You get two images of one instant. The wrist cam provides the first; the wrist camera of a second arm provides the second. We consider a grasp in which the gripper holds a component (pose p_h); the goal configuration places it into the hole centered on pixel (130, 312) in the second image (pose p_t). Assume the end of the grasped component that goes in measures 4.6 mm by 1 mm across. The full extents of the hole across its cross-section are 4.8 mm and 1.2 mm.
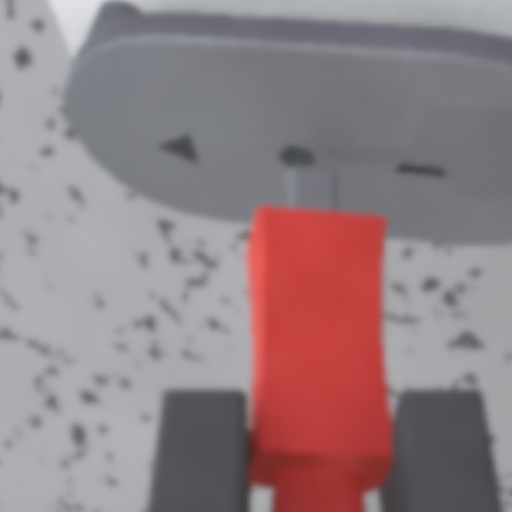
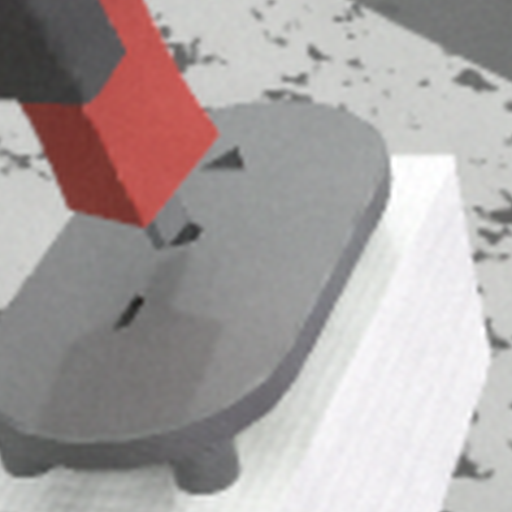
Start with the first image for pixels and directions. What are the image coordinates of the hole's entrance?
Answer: [421, 170]
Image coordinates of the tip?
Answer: [313, 169]
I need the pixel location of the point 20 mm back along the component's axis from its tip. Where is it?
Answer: [316, 370]
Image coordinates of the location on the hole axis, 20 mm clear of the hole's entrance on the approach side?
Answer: [378, 363]
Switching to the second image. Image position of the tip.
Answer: [174, 231]
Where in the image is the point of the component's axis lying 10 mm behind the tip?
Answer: [129, 145]
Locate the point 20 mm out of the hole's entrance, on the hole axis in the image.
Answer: [69, 97]
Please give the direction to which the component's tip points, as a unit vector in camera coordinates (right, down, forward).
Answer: [0.44, 0.70, 0.56]
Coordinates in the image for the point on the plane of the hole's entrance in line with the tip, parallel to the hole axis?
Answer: [178, 245]
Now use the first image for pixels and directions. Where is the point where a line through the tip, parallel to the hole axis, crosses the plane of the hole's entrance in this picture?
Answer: [316, 157]
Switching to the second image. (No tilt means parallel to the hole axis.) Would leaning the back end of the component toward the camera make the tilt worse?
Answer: Yes
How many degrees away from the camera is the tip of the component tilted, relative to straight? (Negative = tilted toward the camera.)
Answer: 9°
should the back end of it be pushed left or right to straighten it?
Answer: right
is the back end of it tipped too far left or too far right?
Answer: left
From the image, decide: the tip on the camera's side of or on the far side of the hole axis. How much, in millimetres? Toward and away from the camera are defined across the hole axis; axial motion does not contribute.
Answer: 8 mm to the far side
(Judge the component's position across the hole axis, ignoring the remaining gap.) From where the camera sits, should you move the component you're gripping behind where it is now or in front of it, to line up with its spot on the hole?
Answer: In front
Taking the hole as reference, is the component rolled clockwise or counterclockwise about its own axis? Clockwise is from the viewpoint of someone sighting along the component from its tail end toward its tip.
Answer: clockwise
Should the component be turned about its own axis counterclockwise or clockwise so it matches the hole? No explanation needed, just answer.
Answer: counterclockwise
